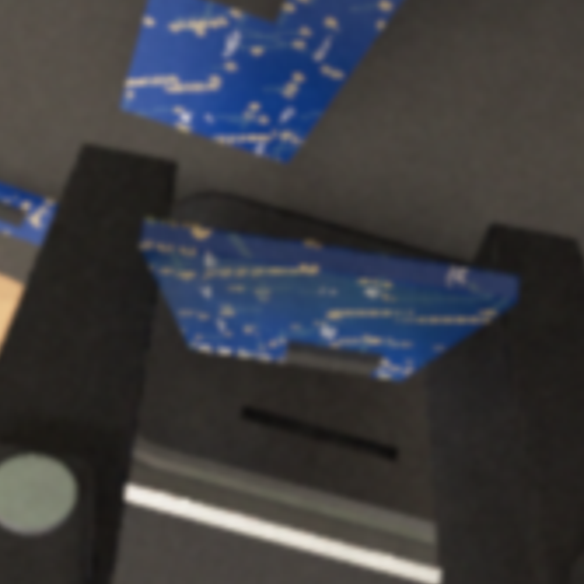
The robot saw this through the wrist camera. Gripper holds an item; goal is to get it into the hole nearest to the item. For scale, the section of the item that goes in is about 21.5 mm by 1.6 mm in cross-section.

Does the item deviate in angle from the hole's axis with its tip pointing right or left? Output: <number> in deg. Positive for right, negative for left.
6.9
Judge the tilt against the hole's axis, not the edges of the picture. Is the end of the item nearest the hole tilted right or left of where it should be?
right
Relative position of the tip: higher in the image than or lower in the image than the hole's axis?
Higher
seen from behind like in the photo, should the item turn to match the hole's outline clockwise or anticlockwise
clockwise
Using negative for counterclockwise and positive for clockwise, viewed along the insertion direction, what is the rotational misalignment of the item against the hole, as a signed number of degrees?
-6.3°
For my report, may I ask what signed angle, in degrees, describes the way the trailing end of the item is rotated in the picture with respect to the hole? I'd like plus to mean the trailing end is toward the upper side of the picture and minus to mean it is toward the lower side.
-6.0°
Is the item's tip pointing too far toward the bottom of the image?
No
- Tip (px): (296, 356)
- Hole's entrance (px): (319, 433)
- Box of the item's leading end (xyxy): [190, 332, 403, 380]
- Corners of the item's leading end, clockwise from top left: (193, 332), (403, 364), (401, 380), (190, 348)
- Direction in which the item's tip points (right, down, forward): [0.00, 0.14, 0.99]
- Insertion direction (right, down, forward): [-0.12, 0.24, 0.96]
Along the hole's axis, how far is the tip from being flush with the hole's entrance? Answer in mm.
Unclear when looking along the axis: probably 37 to 54 mm. A look from the side would help.
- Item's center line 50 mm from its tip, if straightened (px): (423, 189)
